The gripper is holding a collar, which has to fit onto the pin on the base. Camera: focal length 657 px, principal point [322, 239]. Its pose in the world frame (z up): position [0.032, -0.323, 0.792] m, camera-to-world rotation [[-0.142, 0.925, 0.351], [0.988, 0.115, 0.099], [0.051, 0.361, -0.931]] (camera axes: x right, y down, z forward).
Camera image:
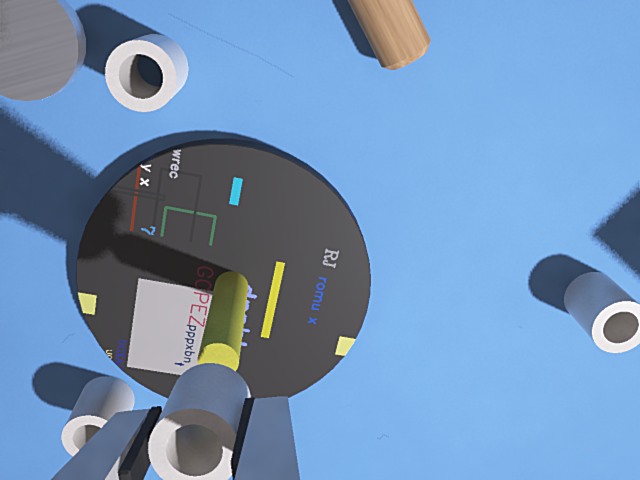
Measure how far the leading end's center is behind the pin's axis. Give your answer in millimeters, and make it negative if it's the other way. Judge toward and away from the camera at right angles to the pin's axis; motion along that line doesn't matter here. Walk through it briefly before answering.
Leading end at [211, 398], pin at [218, 361]
Gap along the axis ≈ 16.0 mm
Pushed straight on, it lands at [218, 361]
Its miss has a component of 0.2 px toward the viewer
Scale that way ≈ 3.5 px/mm
Offset = 0.2 / 3.5 = 0.1 mm
Answer: -0.1

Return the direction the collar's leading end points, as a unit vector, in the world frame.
[0.14, 0.06, -0.99]

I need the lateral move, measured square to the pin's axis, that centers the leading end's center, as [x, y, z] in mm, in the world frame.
[0.1, -0.1, 0.0]

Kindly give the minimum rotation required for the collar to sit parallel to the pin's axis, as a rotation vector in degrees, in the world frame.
[-3, 8, 0]

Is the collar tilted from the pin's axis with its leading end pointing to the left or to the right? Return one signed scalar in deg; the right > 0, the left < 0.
4

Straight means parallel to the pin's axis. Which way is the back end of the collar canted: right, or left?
It's canted left.

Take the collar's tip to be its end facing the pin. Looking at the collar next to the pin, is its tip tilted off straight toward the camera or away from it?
Its tip is tilted off away from the camera.

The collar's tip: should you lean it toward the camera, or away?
toward

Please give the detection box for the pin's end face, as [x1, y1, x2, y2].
[197, 343, 238, 378]

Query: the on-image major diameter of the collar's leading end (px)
79

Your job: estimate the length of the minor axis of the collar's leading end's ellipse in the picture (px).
71

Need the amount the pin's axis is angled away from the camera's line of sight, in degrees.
32

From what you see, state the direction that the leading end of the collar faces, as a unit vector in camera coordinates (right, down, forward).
[-0.01, -0.22, 0.98]
